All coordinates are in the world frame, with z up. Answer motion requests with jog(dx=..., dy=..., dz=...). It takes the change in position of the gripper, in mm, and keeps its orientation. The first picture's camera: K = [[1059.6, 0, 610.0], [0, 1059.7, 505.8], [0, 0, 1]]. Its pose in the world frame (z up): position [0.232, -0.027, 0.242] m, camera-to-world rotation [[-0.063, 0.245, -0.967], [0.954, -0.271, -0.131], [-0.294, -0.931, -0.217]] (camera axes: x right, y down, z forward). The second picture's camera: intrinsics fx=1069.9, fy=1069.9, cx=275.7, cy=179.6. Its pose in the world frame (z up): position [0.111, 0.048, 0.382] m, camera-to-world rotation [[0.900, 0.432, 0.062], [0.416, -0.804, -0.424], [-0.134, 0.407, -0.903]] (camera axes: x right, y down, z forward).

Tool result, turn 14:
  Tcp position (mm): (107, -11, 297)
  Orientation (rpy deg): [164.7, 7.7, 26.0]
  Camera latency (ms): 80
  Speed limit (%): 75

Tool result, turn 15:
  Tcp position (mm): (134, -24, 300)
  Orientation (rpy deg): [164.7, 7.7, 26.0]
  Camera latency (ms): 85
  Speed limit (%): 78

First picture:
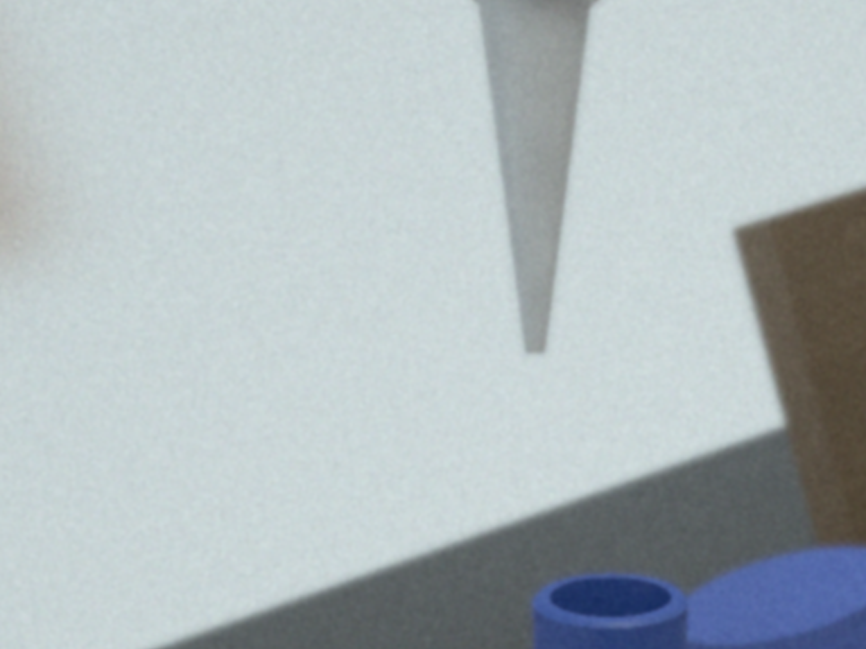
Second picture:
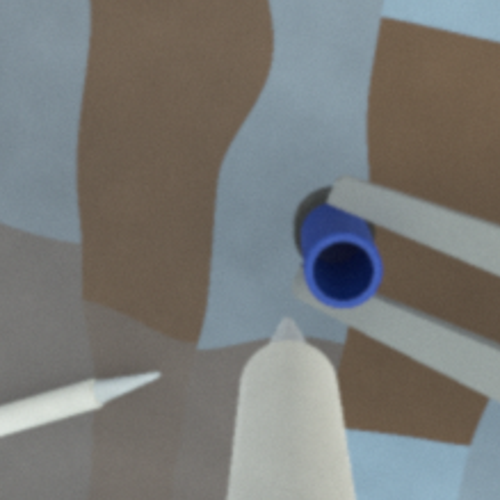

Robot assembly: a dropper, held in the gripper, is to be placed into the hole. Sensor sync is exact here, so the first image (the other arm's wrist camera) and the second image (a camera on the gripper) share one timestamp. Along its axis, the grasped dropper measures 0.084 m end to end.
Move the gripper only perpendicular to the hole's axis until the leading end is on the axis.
jog(dx=8, dy=7, dz=-2)

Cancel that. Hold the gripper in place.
jog(dx=0, dy=0, dz=0)

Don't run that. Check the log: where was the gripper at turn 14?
(107, -11, 297)
